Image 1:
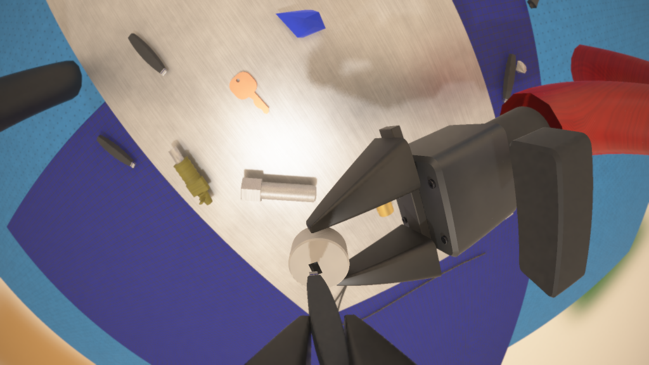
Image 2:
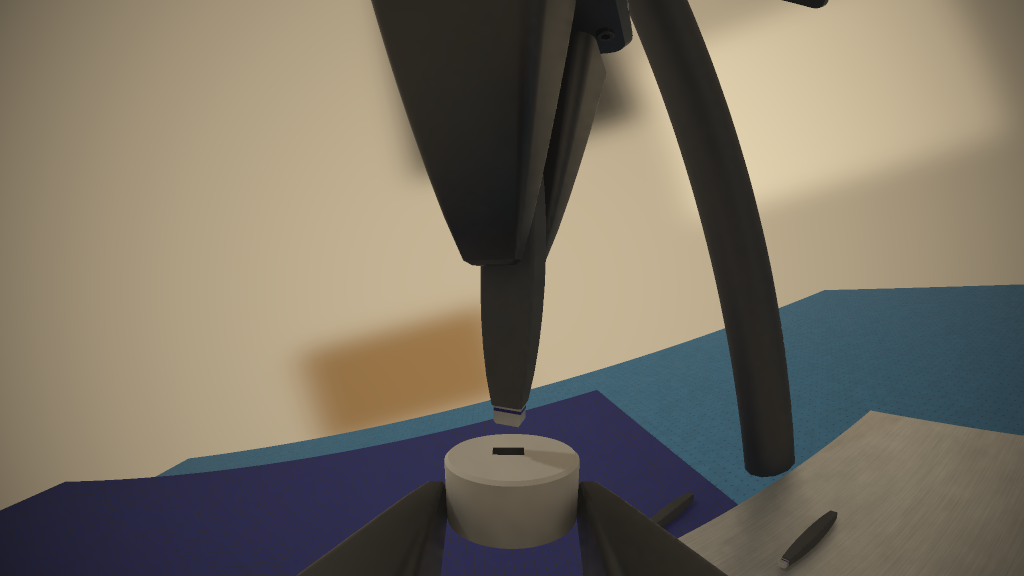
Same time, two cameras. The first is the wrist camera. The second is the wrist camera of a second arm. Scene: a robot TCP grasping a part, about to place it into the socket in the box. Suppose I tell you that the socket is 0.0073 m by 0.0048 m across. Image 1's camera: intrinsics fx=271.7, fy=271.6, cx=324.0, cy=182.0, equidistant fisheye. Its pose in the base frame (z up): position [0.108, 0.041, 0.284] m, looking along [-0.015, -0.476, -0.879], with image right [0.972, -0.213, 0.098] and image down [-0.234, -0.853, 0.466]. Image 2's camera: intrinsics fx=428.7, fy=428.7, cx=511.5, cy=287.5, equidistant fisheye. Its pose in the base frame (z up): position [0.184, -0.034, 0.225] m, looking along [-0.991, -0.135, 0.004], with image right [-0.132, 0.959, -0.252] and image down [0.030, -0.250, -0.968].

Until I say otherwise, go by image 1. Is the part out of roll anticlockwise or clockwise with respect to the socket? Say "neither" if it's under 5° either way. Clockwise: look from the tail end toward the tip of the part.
Clockwise
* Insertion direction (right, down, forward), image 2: [0.00, 1.00, -0.01]
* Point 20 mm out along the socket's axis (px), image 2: [508, 367]
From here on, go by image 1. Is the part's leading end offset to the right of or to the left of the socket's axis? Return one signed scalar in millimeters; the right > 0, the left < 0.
-0.9
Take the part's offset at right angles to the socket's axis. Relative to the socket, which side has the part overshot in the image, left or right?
Left
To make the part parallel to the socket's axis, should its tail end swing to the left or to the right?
Left
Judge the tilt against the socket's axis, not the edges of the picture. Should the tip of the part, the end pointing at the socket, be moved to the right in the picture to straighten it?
Yes
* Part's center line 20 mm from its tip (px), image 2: [511, 339]
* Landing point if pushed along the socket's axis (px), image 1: [313, 268]
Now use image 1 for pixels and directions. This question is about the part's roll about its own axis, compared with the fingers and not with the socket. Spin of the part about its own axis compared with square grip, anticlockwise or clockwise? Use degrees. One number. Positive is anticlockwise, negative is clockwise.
1.2
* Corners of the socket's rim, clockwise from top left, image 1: [308, 264], [317, 261], [322, 272], [313, 275]
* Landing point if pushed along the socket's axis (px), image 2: [509, 449]
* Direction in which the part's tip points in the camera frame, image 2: [-0.03, 0.99, 0.16]
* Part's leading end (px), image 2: [509, 422]
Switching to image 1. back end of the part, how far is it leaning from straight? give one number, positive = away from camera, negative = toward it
-5.4°
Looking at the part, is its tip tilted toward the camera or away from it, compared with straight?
away
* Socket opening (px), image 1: [315, 268]
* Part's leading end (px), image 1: [313, 276]
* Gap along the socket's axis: 6.9 mm
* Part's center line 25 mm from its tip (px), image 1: [320, 305]
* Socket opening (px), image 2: [508, 451]
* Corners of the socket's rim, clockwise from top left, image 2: [493, 447], [523, 447], [524, 454], [492, 454]
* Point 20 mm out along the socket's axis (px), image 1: [314, 292]
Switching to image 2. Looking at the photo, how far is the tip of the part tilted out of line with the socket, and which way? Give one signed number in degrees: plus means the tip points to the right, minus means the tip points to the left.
-1.5°
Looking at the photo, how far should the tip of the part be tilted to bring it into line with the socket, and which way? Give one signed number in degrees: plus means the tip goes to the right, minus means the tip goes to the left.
1.5°
